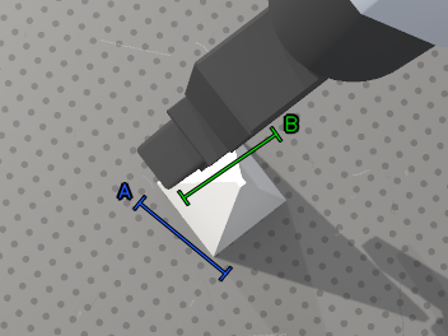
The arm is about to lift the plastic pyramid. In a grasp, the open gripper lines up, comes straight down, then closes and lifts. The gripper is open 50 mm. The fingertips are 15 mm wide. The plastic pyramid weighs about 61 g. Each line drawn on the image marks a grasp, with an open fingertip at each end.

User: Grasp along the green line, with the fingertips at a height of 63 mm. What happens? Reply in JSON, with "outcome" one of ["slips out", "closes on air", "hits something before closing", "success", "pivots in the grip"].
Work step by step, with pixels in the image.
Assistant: Open fingertips: (183, 197) and (276, 134)
Way in: clear.
The fingers overlap it by 21 mm from their tips.
Width at the pads: 14 mm
Once gripped, the pads press on it about 15° from head-on.
Weight: about 61 g
Center of mass: (225, 189), 4 mm horizontally from the middle of where it's gripped
The pads can hold that.
Answer: {"outcome": "success"}
